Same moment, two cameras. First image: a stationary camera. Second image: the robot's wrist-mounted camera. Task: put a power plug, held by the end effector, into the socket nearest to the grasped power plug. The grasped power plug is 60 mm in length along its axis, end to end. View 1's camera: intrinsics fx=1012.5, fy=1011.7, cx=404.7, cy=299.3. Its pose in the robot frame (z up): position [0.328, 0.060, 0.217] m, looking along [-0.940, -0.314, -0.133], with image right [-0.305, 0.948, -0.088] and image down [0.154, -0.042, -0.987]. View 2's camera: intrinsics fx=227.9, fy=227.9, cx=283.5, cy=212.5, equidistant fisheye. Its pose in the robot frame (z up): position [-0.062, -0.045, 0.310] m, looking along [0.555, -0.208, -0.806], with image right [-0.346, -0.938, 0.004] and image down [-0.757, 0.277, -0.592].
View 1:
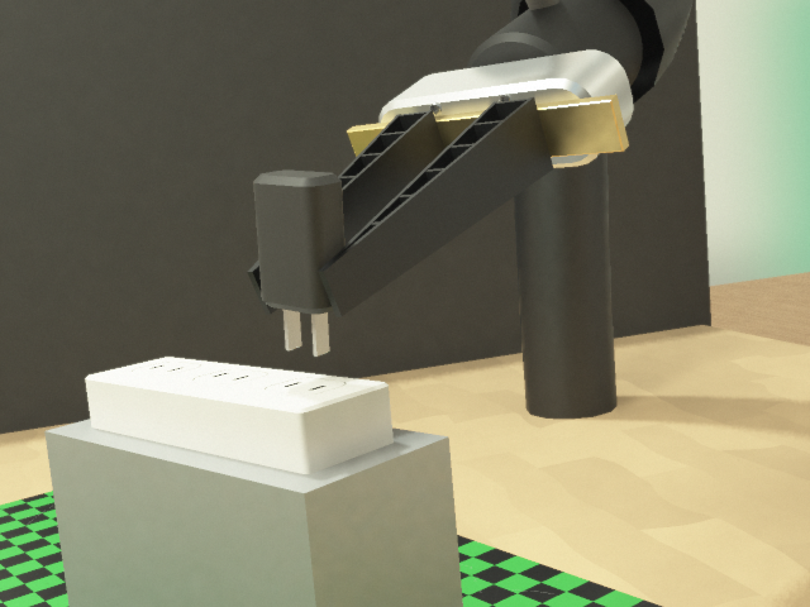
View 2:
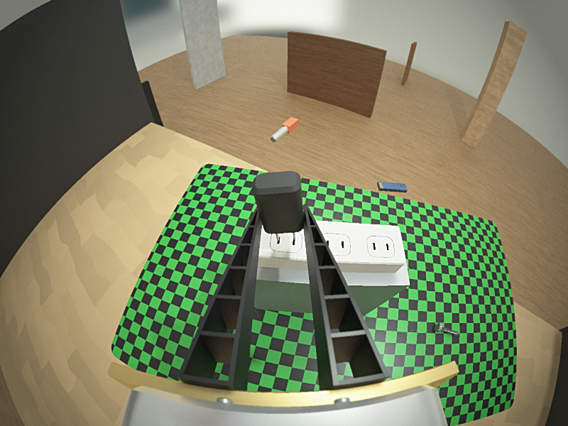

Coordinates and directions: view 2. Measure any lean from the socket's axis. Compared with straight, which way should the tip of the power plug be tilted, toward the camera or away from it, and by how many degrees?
Away from the camera, 3.2°
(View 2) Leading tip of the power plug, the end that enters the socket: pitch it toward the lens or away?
Away
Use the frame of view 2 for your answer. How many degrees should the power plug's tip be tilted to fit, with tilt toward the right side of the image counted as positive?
-6.5°
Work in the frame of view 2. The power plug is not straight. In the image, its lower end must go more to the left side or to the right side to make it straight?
left
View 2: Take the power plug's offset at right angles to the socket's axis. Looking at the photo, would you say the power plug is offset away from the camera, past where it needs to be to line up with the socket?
No
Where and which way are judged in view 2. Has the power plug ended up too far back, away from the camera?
No
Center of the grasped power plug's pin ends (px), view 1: [307, 351]
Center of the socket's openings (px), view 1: [305, 386]
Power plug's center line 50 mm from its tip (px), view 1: [298, 204]
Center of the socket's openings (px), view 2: [286, 241]
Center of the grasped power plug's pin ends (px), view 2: [286, 236]
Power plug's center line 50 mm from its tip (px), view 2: [278, 191]
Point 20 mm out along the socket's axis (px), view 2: [286, 227]
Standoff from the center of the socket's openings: 11 mm
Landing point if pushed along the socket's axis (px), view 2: [286, 243]
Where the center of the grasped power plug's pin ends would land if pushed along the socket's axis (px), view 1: [311, 384]
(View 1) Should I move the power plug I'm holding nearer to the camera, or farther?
I should move it nearer.
